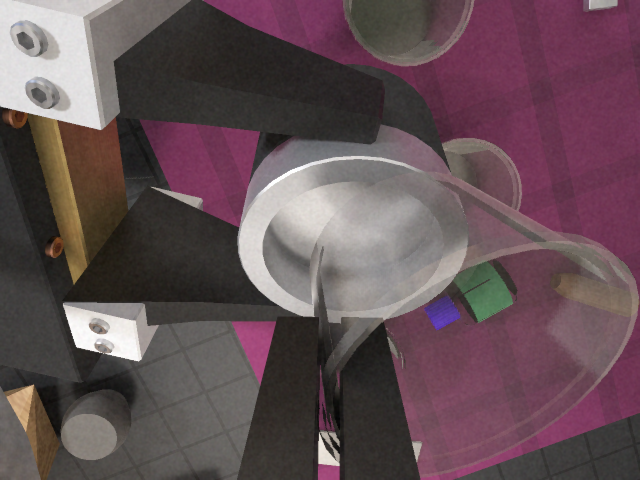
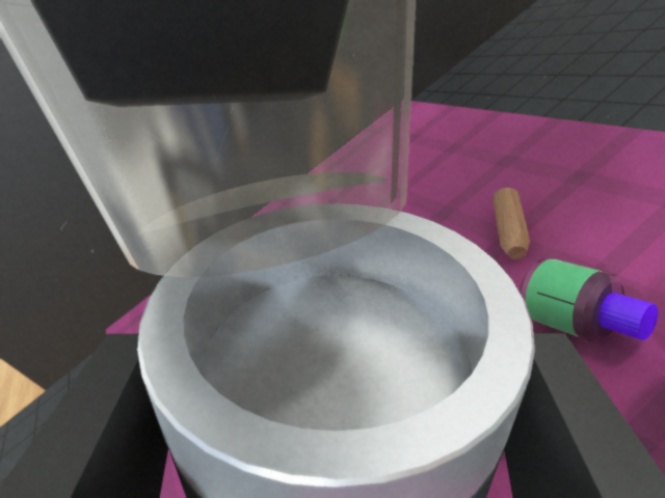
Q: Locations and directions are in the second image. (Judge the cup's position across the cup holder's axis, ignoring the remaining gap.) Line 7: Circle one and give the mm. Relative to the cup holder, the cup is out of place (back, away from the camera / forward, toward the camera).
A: Back, away from the camera, 8.0 mm

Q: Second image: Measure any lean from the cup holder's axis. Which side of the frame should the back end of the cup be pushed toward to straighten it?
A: Right

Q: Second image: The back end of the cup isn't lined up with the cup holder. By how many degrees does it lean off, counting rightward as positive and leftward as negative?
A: -8°

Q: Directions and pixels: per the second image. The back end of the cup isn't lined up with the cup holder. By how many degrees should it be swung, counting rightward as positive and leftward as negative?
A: +8°

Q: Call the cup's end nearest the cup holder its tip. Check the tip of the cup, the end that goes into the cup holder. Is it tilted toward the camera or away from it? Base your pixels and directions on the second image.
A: Toward the camera

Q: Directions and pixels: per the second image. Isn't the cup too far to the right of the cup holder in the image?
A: No

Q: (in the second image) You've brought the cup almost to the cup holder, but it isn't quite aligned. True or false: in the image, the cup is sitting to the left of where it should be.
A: True

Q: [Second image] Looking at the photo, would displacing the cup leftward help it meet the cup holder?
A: No
